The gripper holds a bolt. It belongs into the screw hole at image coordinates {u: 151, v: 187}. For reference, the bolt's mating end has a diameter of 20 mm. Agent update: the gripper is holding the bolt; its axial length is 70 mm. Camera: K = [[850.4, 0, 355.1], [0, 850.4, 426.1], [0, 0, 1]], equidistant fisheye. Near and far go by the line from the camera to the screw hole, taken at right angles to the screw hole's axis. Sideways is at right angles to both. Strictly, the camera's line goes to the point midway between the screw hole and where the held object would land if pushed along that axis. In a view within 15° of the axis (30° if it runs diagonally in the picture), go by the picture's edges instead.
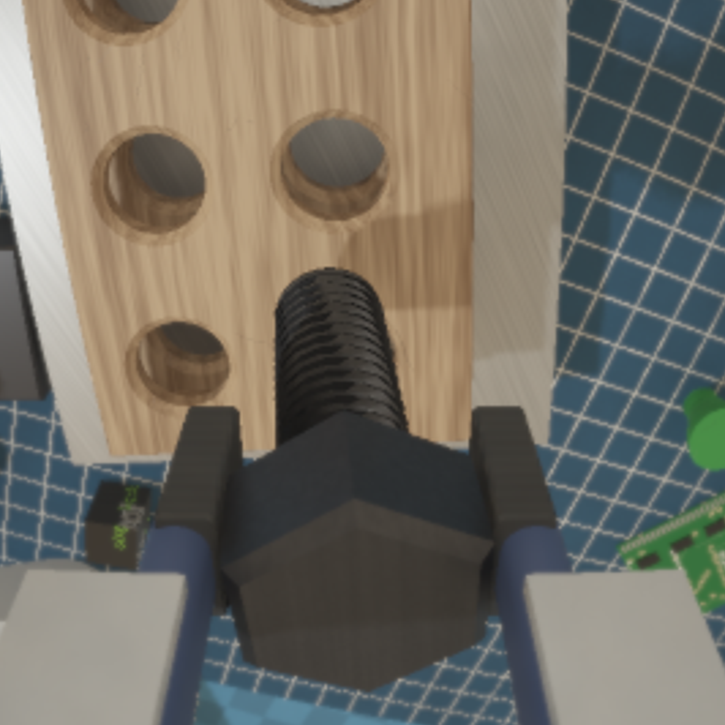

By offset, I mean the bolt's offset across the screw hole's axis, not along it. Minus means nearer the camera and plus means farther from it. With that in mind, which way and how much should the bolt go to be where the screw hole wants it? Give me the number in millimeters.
-5.2 mm
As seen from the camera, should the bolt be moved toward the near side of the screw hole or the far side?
near
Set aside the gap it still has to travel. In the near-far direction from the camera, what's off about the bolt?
It's too far from the camera.
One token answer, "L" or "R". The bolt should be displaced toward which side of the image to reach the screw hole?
L
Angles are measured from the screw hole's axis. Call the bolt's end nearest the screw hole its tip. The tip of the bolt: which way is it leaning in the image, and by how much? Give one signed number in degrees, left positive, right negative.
6.9°
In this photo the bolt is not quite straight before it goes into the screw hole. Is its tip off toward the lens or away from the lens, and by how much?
Toward the lens, 4.1°
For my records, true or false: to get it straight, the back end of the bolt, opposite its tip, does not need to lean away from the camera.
True
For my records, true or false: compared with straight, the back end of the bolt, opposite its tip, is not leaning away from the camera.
False
